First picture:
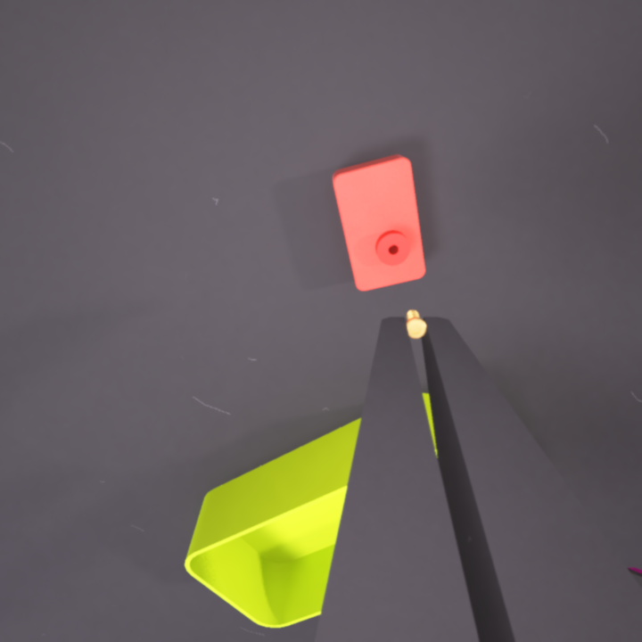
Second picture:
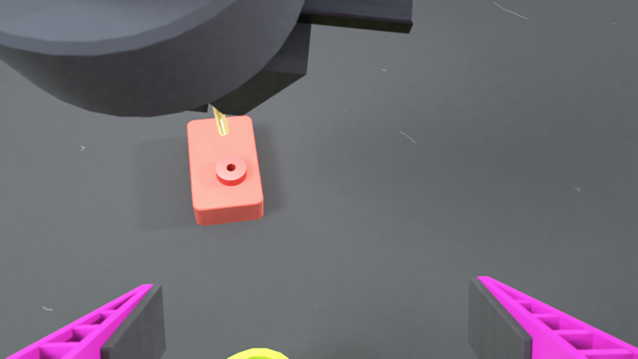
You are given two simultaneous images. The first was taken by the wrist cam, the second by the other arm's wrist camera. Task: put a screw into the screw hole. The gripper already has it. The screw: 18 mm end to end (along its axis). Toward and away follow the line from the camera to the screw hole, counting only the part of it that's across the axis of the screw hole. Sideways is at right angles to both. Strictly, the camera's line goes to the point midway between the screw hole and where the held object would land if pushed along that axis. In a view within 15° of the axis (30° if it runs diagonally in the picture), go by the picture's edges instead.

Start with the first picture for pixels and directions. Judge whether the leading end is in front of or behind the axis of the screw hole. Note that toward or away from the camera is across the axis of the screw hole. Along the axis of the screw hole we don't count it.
Behind
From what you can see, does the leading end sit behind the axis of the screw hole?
Yes
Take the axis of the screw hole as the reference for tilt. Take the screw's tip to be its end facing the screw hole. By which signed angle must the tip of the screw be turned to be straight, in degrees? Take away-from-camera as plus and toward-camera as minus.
-16.3°
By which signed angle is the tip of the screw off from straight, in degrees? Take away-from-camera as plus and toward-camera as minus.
+16.3°
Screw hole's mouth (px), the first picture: (393, 249)
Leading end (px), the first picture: (412, 315)
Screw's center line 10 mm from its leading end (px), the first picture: (414, 322)
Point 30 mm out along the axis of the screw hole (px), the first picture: (407, 275)
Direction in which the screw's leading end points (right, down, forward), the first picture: [0.17, -0.24, 0.96]
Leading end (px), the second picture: (224, 132)
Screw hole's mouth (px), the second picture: (231, 167)
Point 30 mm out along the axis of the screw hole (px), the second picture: (226, 125)
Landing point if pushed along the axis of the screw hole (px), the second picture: (230, 188)
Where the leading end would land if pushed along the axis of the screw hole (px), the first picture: (394, 274)
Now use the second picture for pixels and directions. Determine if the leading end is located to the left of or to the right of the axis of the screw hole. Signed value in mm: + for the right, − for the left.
-1.3
